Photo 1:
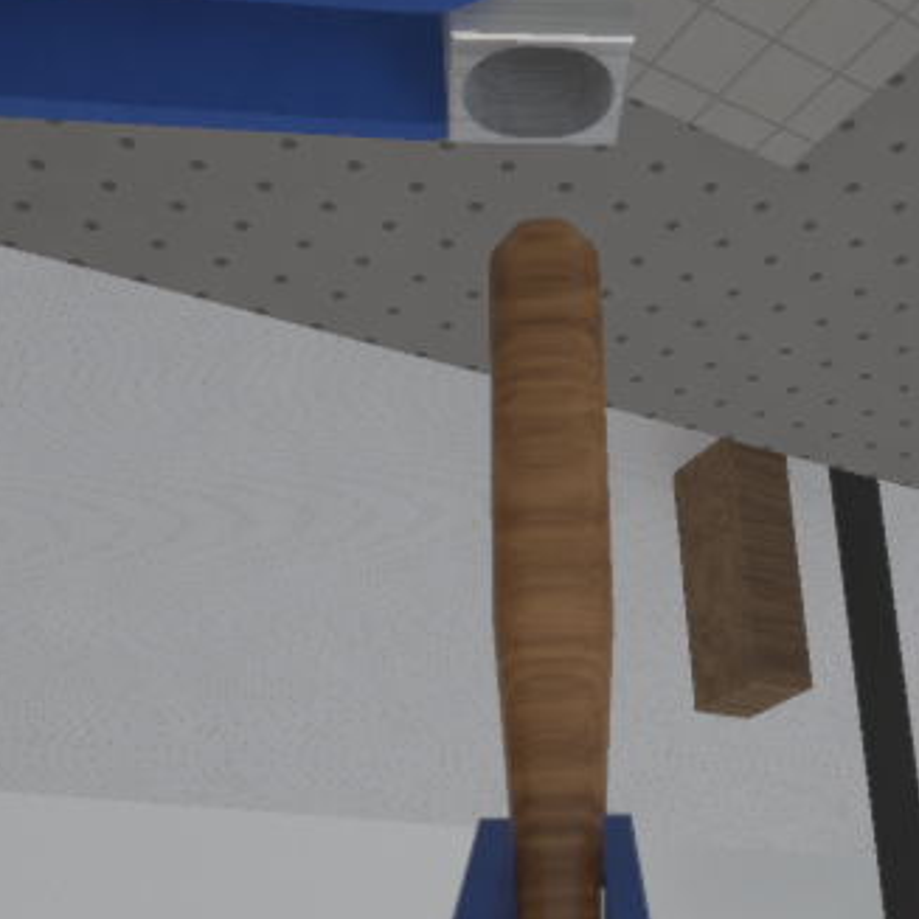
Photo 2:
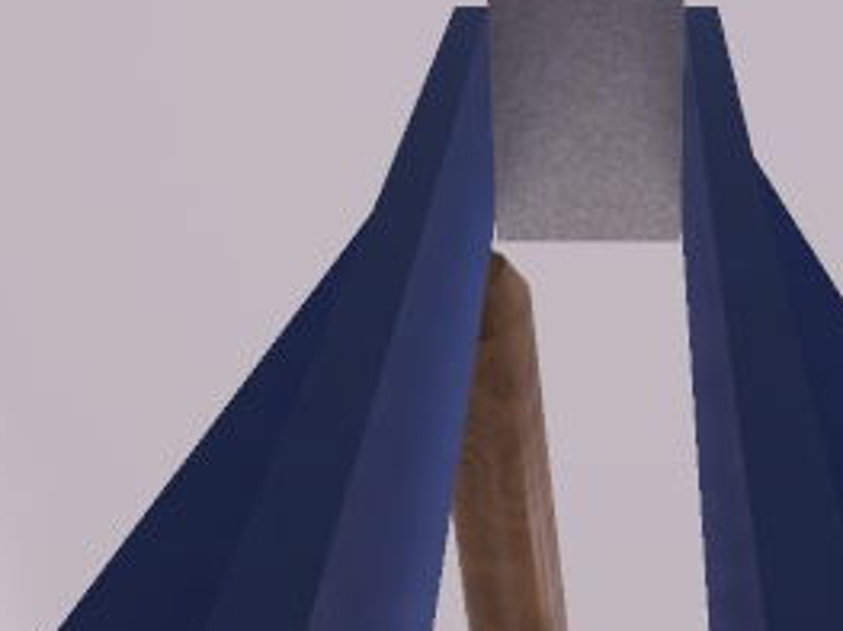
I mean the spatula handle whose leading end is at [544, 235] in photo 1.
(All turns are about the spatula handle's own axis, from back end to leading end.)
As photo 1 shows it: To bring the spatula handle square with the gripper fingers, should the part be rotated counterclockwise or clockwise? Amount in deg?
0°
